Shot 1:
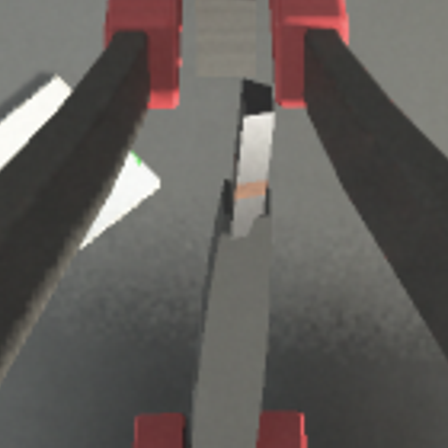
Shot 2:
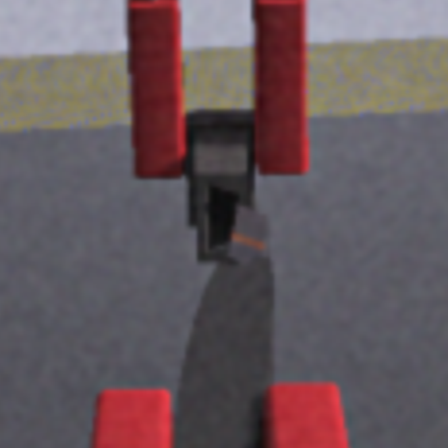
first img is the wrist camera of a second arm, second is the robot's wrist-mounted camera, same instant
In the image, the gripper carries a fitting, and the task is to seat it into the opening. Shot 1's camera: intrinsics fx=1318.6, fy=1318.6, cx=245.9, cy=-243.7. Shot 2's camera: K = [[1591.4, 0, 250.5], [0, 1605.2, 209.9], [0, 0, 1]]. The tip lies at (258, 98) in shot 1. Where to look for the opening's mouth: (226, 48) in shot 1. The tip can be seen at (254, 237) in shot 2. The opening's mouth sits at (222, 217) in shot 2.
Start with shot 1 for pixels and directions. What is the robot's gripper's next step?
Tilt the fitting's rear end 6 degrees right, pivoting on its tip. Shift the fitting 4.1 mm left. Then guide it straight in.
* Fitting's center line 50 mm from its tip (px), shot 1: (225, 402)
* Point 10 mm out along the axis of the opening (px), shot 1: (227, 115)
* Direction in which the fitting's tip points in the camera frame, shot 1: [0.09, -0.95, -0.30]
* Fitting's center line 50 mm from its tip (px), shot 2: (225, 415)
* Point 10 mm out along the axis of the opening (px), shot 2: (224, 246)
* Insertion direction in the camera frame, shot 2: [-0.03, -0.37, 0.93]
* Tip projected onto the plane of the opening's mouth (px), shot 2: (252, 217)
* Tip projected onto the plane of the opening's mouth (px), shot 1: (258, 48)
